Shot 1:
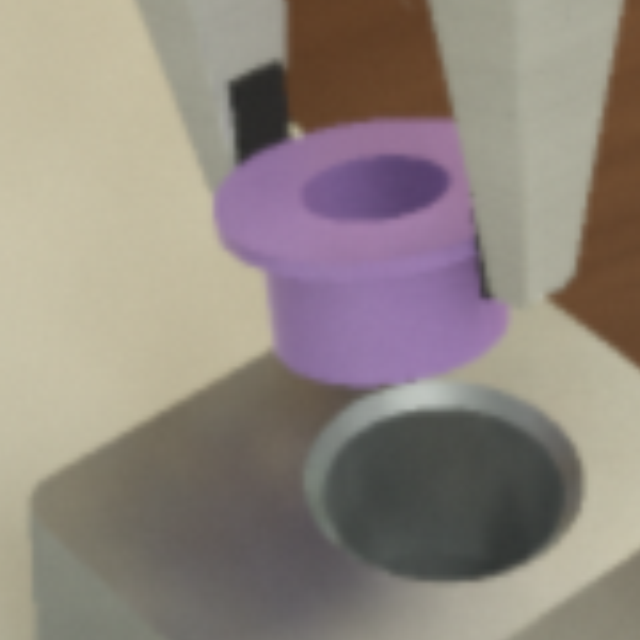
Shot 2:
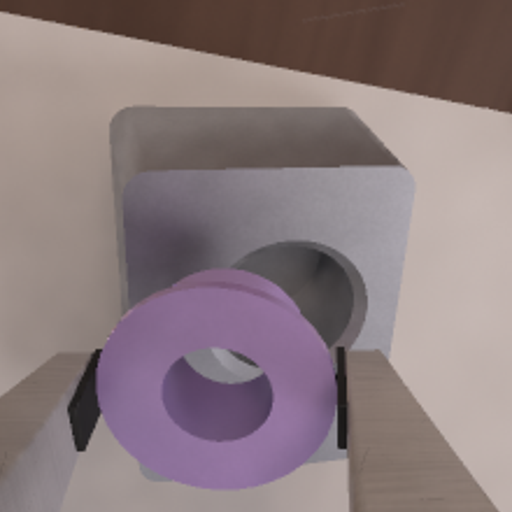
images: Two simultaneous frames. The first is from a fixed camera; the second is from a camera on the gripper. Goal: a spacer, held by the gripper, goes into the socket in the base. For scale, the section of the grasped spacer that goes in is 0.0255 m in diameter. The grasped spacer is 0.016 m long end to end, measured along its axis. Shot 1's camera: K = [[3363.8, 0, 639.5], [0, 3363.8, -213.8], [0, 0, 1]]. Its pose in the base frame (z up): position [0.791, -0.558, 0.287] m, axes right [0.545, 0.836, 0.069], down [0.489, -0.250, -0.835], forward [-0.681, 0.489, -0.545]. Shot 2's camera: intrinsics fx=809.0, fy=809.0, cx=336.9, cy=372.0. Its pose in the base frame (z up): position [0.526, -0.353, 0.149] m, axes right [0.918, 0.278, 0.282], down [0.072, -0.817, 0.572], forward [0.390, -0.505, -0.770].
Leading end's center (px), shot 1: [391, 326]
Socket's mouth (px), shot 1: [445, 478]
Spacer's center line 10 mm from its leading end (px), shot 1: [381, 242]
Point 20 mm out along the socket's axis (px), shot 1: [452, 337]
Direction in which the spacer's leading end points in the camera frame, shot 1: [0.08, 0.94, 0.32]
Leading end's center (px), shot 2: [228, 341]
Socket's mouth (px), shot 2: [288, 316]
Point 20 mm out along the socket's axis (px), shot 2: [317, 381]
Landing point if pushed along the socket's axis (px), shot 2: [217, 306]
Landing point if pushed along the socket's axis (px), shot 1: [388, 402]
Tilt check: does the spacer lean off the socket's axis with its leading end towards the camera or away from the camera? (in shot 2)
Away
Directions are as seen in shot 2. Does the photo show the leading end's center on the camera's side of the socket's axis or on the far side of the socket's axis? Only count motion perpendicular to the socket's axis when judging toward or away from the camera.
Camera's side
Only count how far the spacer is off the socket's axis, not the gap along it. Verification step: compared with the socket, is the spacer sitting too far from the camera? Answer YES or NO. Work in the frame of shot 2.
NO
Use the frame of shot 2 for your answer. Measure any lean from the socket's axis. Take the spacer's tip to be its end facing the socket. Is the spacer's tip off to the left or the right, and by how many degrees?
The right, 14°
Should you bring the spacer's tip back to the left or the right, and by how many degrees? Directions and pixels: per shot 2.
The left, 14°
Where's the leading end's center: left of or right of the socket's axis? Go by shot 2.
Left
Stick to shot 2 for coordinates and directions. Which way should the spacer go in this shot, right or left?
It should go right.
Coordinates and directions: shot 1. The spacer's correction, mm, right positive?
6.4 mm
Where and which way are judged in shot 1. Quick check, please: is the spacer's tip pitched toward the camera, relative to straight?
Yes
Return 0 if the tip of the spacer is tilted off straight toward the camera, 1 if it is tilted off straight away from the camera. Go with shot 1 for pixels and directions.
0
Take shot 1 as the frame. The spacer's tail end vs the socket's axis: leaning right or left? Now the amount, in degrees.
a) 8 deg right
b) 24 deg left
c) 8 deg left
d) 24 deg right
c
